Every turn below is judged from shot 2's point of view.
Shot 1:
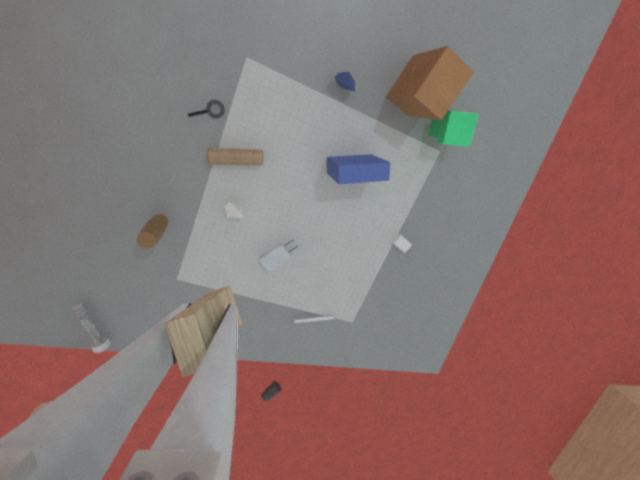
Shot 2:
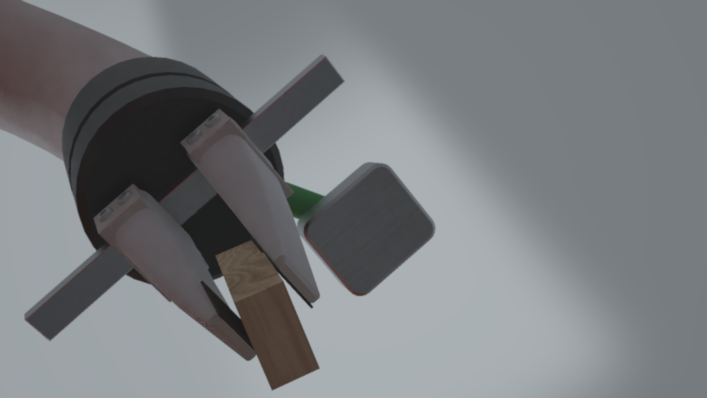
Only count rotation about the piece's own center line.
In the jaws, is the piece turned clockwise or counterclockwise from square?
Clockwise
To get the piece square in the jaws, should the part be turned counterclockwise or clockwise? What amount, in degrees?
19° counterclockwise
